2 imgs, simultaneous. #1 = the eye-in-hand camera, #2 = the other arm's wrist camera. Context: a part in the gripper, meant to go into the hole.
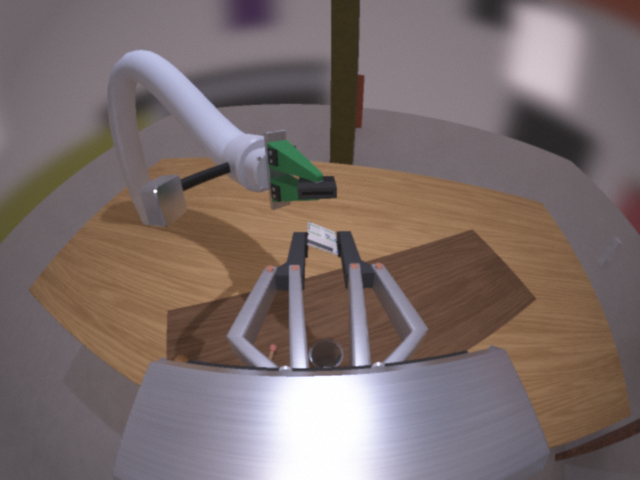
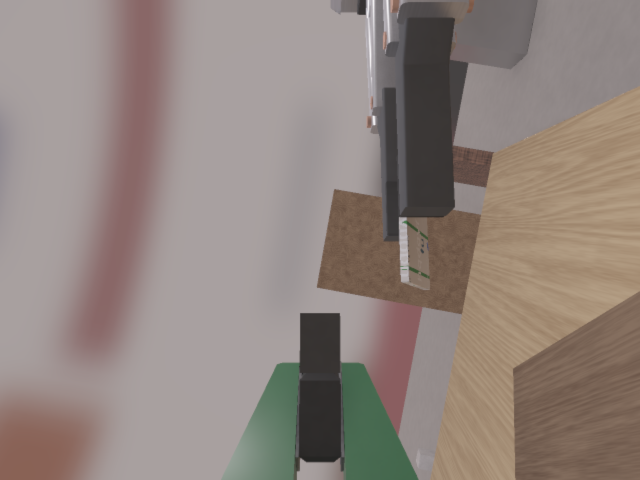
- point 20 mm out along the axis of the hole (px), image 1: (317, 203)
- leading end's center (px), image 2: (416, 286)

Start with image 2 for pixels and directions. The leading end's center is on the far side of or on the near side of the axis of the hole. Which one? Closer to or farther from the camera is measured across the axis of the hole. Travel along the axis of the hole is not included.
far side
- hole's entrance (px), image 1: (317, 193)

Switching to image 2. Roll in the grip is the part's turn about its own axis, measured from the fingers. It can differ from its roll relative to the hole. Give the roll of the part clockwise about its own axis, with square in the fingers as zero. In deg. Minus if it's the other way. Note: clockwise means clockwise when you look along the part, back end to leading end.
+25
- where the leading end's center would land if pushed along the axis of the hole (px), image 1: (321, 223)
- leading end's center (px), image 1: (321, 227)
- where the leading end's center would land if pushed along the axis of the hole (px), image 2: (417, 315)
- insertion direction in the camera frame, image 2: [0.00, 0.98, -0.20]
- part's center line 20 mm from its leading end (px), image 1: (322, 240)
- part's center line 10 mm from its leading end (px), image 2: (415, 251)

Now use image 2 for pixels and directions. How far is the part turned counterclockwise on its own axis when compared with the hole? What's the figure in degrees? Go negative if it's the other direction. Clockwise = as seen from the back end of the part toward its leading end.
-25
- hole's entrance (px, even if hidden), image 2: (320, 315)
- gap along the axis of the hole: 8.2 mm

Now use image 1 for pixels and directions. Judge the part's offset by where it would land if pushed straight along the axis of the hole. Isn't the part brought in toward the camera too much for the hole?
No
